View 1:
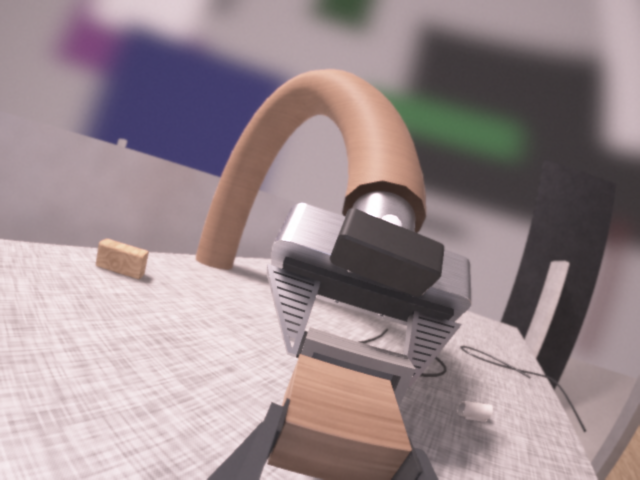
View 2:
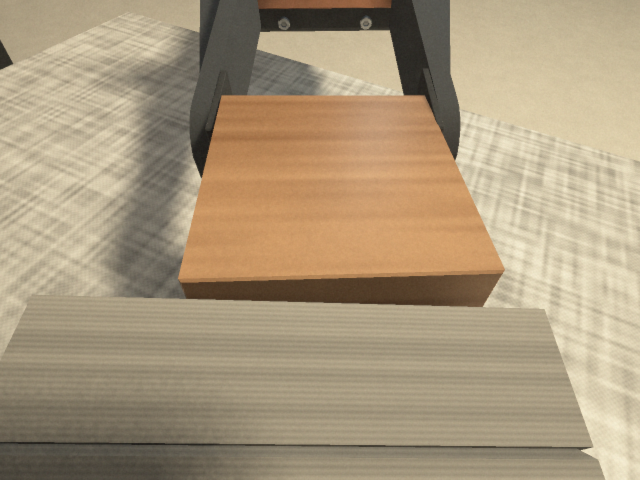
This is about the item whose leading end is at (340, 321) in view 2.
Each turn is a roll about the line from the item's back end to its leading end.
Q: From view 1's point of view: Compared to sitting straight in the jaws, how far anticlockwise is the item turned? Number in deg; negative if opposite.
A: 2

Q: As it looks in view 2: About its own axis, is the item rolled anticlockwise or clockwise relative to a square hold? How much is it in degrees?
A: Clockwise, 2°
